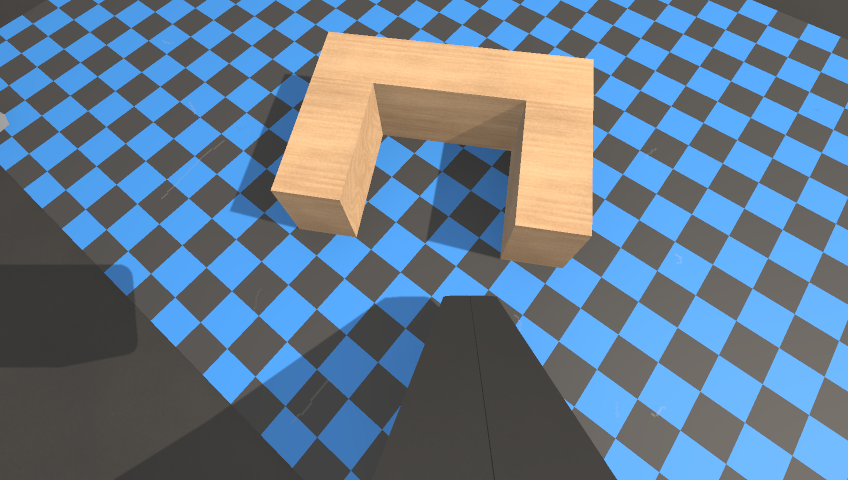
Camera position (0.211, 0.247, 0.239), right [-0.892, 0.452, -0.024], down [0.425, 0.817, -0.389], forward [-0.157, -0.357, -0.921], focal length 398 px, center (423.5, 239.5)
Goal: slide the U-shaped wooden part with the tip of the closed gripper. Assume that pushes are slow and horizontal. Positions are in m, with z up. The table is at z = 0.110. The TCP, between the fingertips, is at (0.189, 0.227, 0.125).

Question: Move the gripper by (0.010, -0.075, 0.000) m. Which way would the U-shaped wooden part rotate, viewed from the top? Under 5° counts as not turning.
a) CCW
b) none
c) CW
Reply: c
